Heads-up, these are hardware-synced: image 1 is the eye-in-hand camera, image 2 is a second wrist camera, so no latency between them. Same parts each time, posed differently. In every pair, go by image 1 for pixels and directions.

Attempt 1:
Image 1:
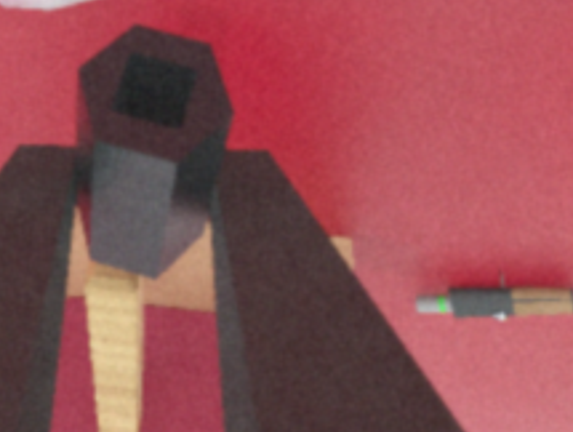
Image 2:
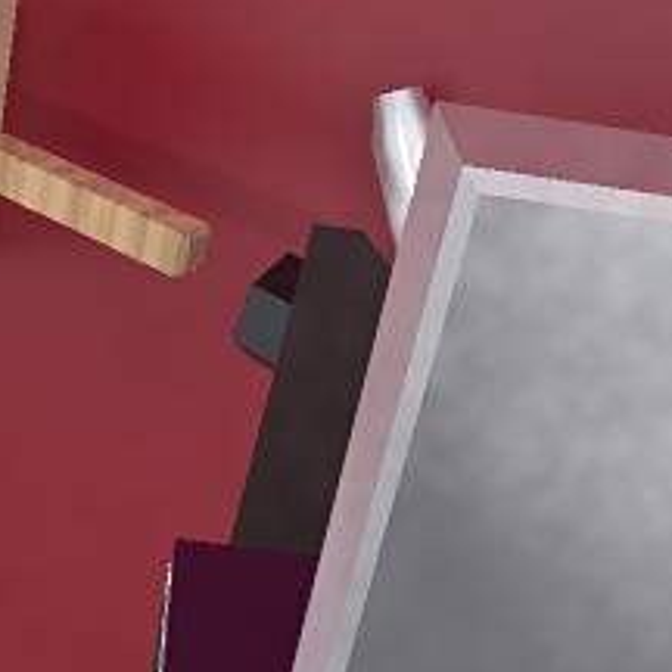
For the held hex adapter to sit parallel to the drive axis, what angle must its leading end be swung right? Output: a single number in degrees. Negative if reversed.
3

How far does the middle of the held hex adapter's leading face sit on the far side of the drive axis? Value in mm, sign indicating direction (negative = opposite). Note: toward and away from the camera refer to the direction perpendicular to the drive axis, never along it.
0.4

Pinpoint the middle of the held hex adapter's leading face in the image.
(139, 216)

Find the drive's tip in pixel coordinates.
(114, 261)

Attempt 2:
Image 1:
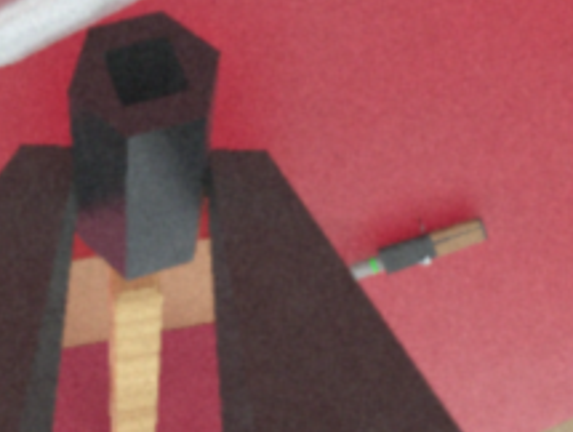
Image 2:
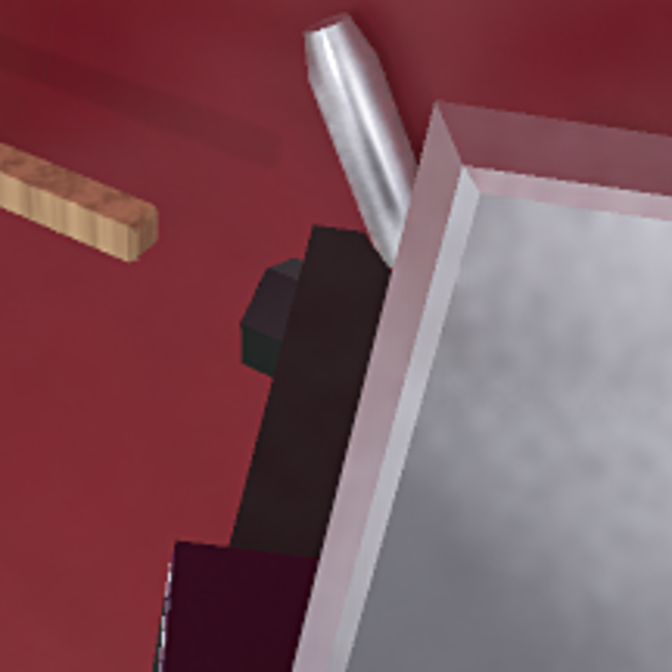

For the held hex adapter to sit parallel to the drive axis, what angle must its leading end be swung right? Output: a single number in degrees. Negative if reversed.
0

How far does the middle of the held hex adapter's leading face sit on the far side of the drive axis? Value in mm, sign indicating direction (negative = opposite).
-3.8

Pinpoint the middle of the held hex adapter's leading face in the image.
(142, 219)

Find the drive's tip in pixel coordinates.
(134, 274)

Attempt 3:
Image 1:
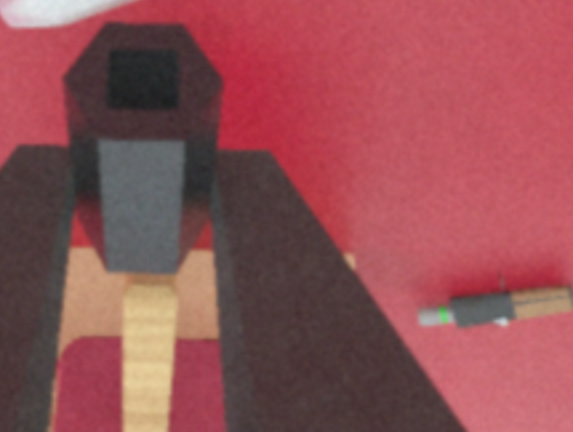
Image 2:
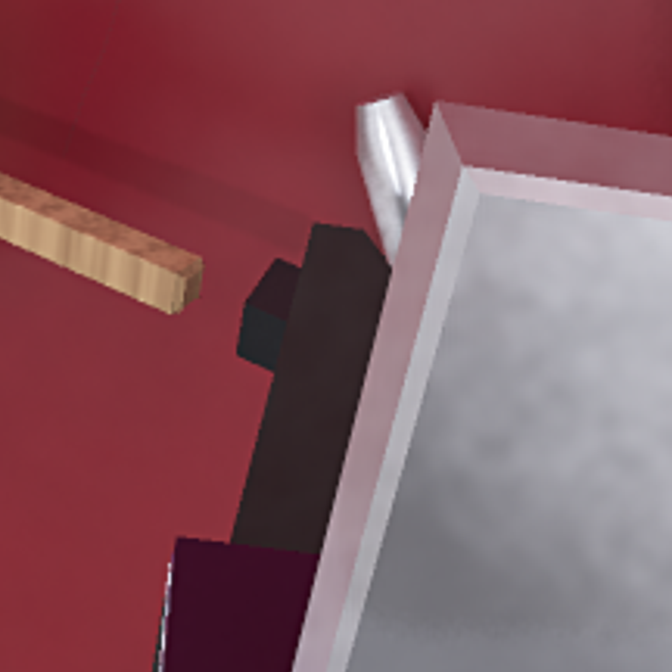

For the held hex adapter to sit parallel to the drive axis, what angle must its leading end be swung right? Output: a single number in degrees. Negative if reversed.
-1

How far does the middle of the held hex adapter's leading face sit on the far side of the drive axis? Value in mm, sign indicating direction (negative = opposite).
0.7

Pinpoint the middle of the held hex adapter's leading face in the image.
(143, 218)

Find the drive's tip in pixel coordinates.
(151, 268)

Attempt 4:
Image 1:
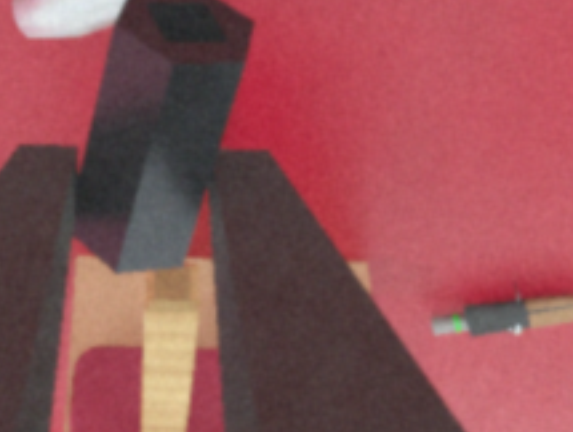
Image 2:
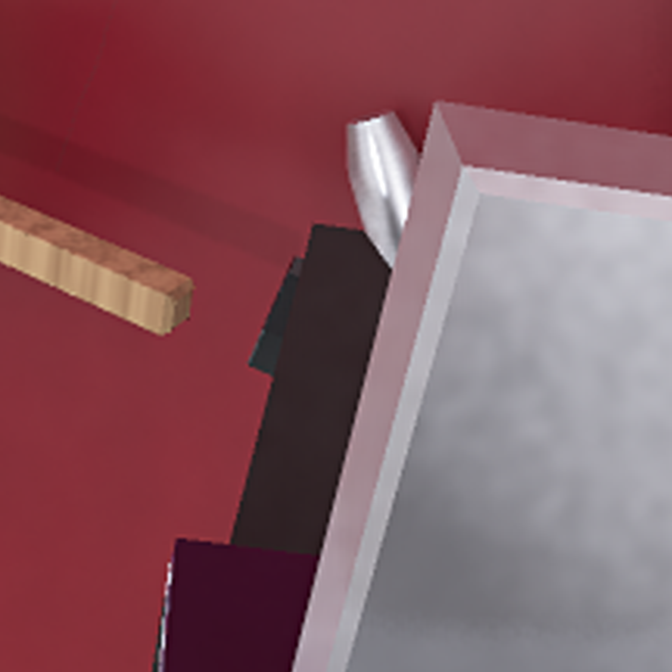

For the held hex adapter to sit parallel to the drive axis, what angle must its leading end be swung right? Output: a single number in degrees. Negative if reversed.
10

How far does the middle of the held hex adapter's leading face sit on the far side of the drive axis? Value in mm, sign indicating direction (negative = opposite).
0.5

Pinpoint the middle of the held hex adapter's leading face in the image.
(131, 225)

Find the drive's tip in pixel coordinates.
(172, 282)

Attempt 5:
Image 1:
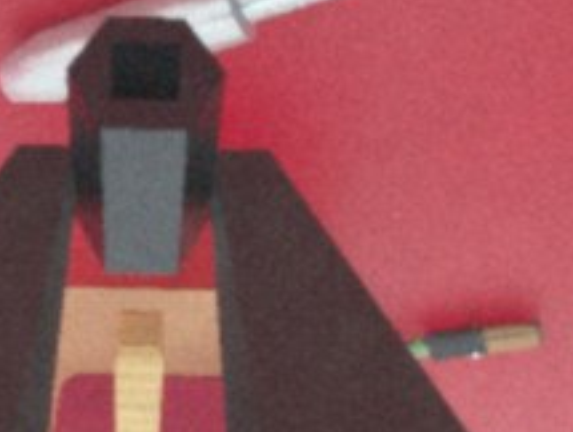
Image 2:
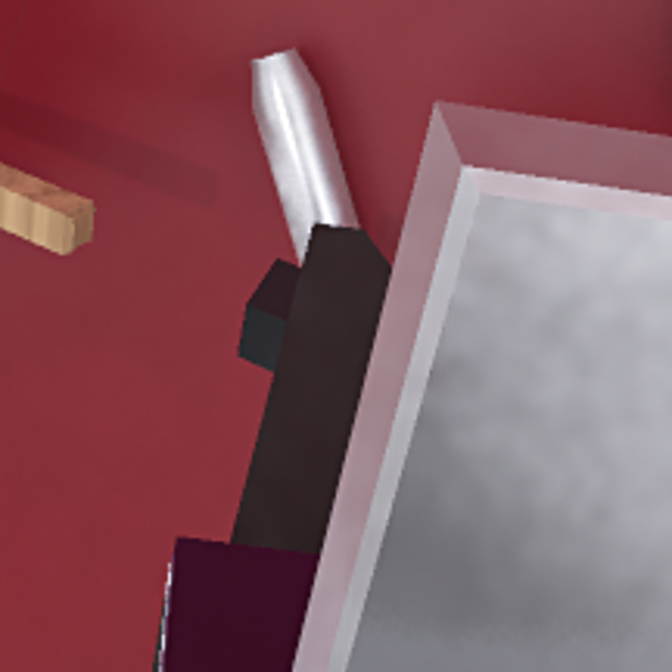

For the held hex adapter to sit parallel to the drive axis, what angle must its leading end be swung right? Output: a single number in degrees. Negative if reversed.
0

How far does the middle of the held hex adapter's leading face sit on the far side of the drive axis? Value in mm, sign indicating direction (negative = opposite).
0.0

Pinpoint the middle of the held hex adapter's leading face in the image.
(142, 219)

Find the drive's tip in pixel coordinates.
(139, 330)
